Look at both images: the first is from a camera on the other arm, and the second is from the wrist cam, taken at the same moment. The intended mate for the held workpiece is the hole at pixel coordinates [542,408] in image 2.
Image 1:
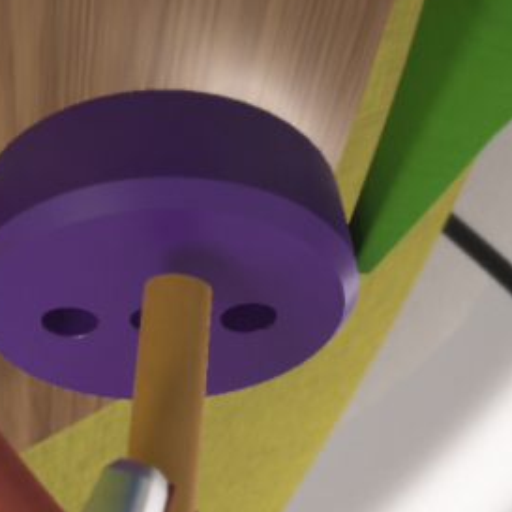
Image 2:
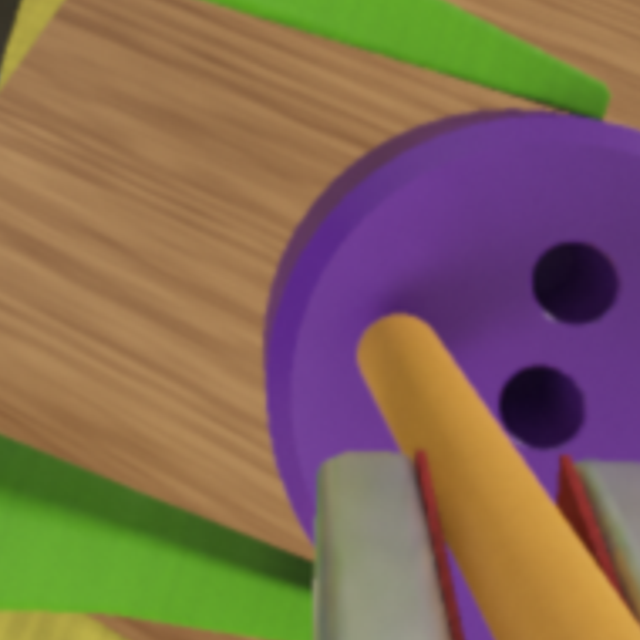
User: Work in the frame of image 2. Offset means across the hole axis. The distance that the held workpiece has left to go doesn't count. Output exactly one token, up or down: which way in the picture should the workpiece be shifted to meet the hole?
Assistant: down
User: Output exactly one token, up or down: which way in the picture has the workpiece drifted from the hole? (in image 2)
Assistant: up
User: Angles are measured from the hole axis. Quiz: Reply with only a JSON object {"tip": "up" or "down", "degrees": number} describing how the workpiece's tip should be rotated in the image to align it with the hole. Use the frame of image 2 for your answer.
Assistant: {"tip": "down", "degrees": 8.3}
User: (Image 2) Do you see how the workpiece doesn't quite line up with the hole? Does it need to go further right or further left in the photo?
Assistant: It needs to go further right.
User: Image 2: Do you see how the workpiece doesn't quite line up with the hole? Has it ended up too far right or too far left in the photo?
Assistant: It's ended up too far left.
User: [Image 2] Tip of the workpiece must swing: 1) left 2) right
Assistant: 2
